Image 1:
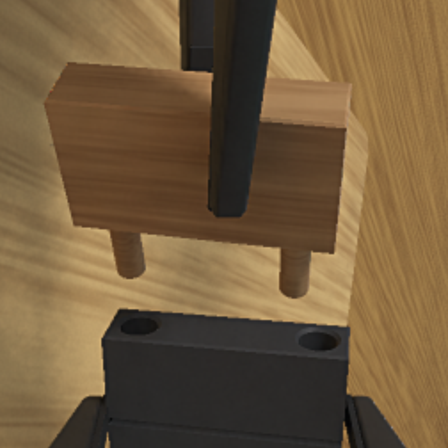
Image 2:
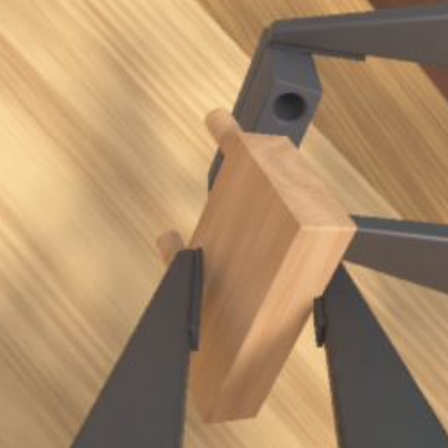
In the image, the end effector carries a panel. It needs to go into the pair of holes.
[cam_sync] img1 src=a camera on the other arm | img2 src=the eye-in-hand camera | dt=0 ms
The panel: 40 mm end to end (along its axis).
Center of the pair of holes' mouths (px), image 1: (227, 331)
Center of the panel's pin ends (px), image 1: (211, 279)
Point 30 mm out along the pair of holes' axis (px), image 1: (228, 153)
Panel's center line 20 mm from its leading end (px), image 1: (205, 195)
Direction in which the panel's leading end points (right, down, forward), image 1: [0.03, 0.69, 0.72]
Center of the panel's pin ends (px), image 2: (190, 180)
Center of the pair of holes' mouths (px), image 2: (263, 170)
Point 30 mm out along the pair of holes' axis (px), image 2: (275, 272)
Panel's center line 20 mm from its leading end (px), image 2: (229, 249)
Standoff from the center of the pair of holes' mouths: 2.2 mm
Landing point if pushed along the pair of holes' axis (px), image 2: (190, 173)
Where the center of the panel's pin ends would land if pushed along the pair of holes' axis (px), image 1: (211, 290)

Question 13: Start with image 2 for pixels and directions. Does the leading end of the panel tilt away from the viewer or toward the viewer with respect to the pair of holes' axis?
Toward

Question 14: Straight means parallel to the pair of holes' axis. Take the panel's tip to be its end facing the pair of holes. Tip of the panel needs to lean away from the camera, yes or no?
Yes

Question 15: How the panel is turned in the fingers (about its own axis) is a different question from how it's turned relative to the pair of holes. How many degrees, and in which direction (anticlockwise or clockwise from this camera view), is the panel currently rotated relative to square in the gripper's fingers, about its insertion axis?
24°, clockwise

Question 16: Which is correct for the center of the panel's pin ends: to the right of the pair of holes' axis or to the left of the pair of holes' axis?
Left

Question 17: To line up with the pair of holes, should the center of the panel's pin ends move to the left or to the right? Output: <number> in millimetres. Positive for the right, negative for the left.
14.2

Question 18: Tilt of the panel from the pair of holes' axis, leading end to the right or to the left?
Left

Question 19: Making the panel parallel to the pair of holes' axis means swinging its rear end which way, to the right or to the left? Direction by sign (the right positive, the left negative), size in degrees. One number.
-20

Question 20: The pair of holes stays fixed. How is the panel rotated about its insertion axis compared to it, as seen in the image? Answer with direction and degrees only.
clockwise 2 degrees
